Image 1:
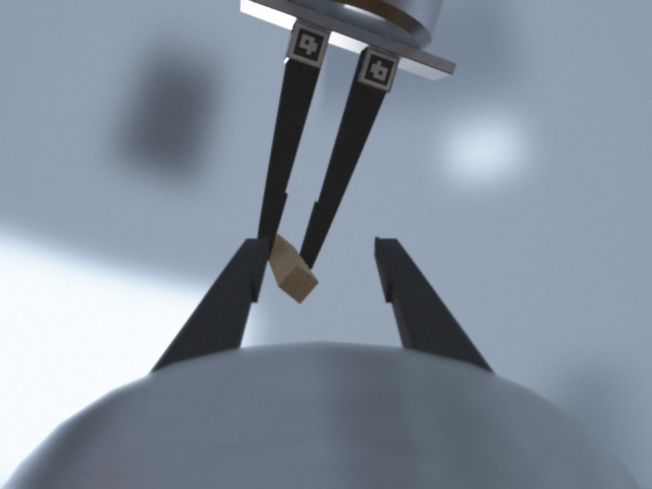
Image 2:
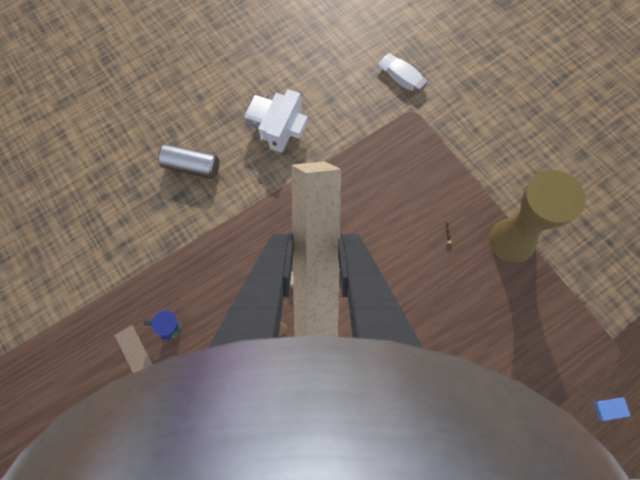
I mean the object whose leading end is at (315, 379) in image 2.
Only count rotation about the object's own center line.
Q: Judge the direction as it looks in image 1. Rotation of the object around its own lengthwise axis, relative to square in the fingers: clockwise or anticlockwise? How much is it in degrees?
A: clockwise, 24.8°

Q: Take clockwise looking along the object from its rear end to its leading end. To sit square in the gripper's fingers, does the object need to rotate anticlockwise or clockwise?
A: clockwise
